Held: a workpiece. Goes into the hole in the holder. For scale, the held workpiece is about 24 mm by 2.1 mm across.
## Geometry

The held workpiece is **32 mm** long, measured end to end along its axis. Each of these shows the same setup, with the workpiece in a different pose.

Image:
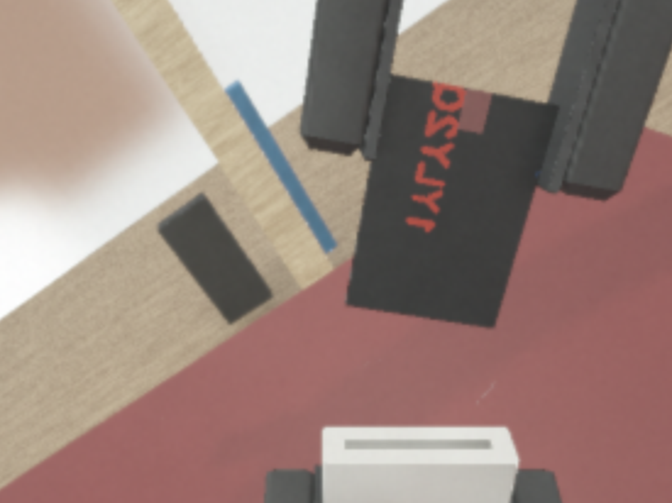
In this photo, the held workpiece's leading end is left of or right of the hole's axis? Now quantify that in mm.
1.8 mm left

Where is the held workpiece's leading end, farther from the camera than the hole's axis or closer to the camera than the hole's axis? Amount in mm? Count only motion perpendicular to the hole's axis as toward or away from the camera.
7.2 mm farther

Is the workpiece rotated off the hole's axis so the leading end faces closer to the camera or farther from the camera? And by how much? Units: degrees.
10° closer

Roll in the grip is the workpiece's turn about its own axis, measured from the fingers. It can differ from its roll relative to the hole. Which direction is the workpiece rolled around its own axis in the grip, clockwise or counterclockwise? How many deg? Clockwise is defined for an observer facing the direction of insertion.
0°

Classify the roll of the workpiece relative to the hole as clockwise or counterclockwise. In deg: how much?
0°
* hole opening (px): (418, 444)

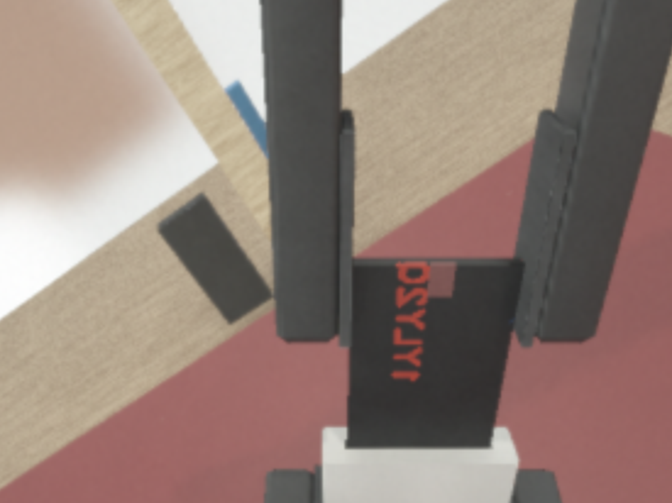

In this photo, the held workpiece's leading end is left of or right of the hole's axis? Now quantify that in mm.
0.0 mm

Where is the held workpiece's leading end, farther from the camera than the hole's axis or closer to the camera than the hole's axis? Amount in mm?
0.0 mm

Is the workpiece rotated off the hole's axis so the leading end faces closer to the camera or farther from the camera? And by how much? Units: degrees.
0°

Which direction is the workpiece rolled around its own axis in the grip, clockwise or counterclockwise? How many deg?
0°

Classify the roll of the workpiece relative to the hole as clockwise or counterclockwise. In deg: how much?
0°
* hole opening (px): (418, 444)

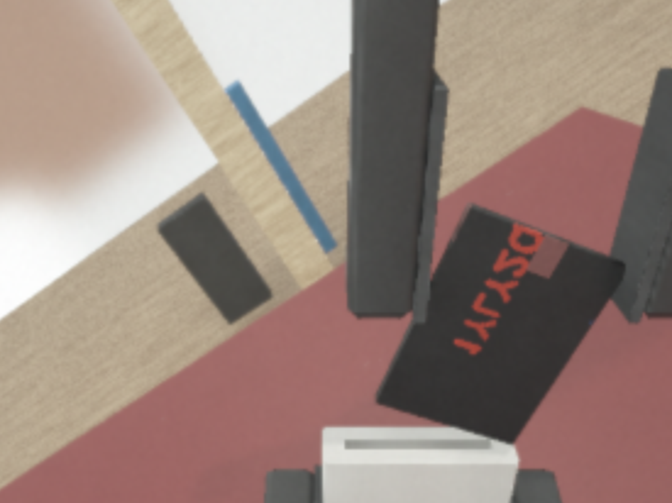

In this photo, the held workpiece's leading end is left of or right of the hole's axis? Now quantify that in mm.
3.8 mm right

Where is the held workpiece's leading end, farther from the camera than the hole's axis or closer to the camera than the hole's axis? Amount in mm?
2.0 mm closer

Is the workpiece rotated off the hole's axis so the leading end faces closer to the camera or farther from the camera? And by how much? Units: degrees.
4° closer

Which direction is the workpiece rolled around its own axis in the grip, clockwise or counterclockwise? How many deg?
0°

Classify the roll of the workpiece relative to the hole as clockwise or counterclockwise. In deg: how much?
0°
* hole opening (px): (418, 444)

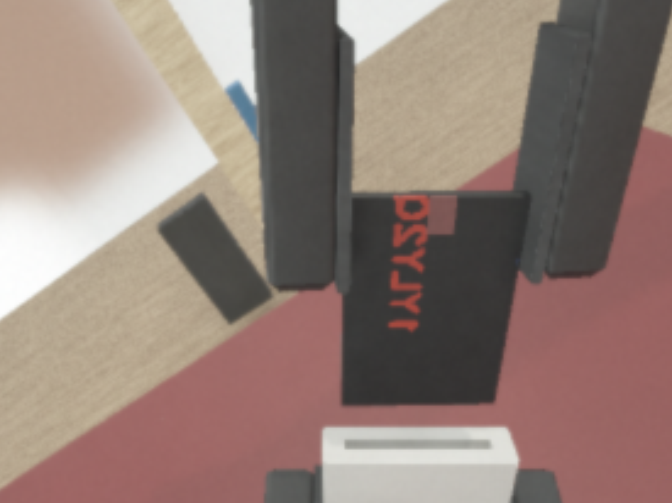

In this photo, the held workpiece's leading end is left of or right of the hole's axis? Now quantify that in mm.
0.8 mm left

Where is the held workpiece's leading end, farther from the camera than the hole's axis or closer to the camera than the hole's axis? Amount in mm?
2.1 mm closer

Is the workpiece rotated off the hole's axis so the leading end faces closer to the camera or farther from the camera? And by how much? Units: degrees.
1° closer

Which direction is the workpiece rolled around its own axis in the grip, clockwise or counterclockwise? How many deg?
5° clockwise

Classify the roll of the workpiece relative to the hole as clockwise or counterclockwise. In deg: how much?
2° counterclockwise
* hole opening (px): (418, 444)
